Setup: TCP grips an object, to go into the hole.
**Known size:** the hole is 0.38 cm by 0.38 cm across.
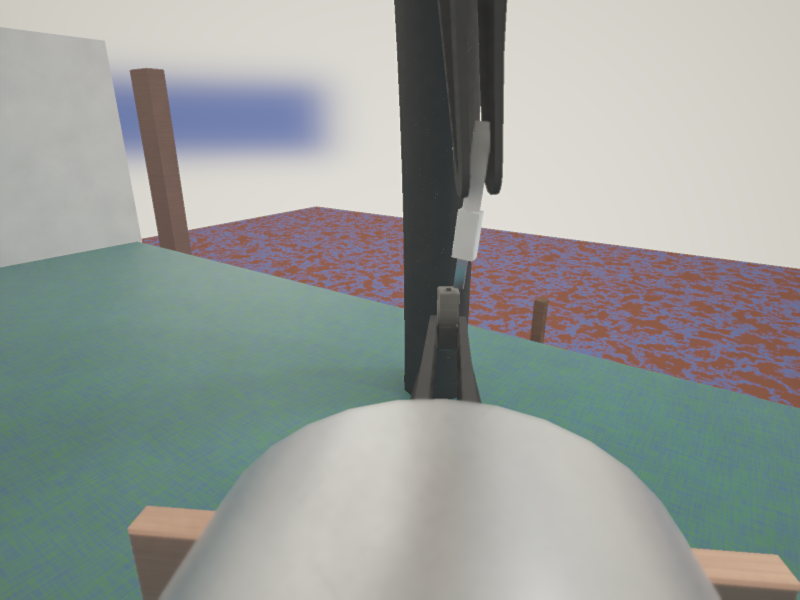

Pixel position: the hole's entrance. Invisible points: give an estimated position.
(448, 289)
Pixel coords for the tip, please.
(459, 287)
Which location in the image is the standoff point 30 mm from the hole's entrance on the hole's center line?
(452, 206)
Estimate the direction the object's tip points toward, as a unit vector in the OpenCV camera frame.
[-0.09, 0.92, 0.38]
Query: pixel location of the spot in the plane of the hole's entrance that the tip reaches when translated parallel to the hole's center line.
(459, 292)
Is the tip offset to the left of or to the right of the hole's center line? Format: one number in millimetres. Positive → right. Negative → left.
3.8
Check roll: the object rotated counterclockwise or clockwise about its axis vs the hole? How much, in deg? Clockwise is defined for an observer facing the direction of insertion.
Unclear from this view: probably between 53° clockwise and 7° clockwise. I'd look again from closer, or from another side.
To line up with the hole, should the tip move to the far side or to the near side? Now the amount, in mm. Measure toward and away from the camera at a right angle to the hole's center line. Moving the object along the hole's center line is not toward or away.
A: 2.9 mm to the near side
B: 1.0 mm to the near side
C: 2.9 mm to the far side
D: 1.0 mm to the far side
C
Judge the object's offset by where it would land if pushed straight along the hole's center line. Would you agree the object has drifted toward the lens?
Yes
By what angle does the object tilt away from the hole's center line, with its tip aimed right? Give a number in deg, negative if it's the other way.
-5
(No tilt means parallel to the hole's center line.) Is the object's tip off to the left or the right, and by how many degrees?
The left, 5°
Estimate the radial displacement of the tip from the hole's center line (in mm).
4.8 mm
